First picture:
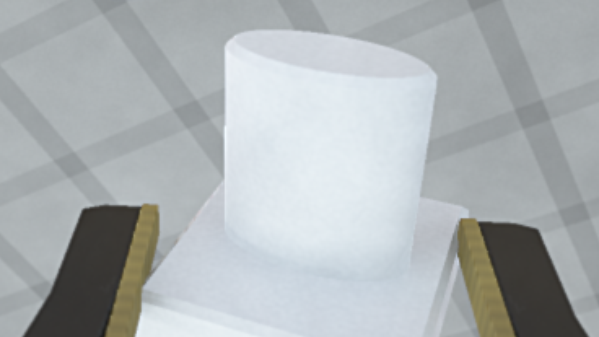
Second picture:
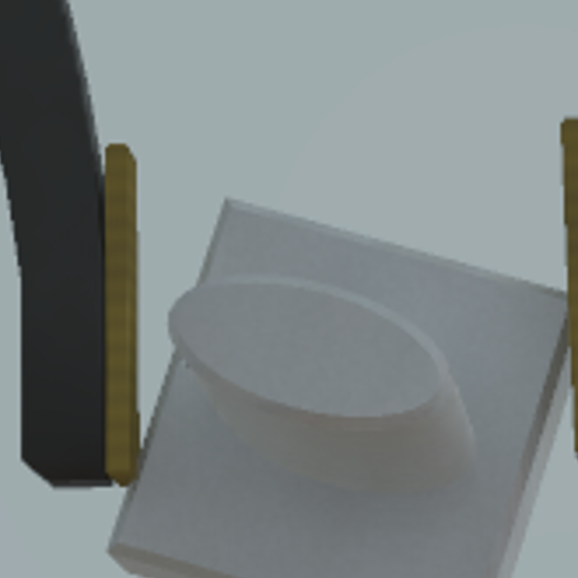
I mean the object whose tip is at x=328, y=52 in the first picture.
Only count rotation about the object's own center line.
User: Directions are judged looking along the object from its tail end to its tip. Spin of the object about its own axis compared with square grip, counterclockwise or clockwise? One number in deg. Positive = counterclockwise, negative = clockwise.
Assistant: 19
